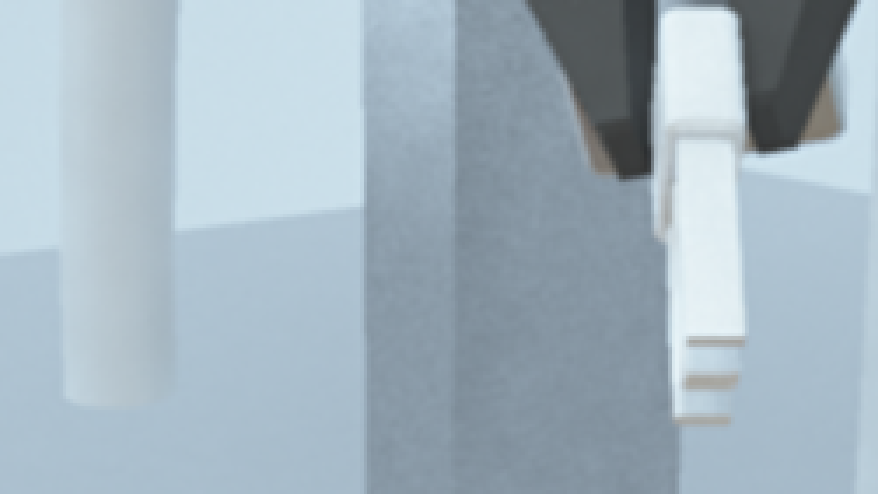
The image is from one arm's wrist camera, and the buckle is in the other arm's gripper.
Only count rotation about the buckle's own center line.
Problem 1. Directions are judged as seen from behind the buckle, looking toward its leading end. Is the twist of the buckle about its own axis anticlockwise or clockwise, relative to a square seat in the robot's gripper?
anticlockwise

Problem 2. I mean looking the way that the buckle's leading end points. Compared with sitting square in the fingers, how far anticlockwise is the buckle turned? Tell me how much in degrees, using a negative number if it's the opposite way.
19

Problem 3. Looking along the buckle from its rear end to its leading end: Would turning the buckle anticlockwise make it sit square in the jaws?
no
